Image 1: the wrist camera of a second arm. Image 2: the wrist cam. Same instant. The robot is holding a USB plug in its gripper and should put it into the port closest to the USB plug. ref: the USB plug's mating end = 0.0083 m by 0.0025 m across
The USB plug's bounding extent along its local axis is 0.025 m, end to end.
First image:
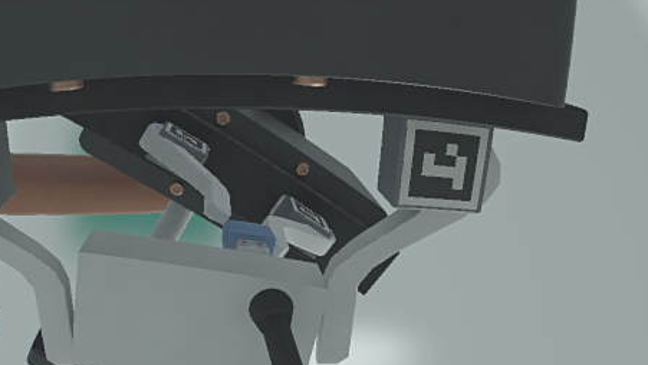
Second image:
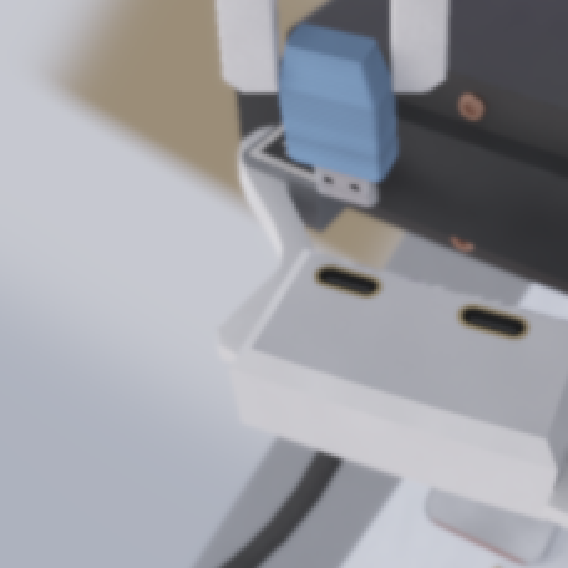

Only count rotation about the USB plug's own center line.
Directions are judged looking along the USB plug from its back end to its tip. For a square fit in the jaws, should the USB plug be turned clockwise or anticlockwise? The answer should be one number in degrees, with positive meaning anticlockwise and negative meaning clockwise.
+24
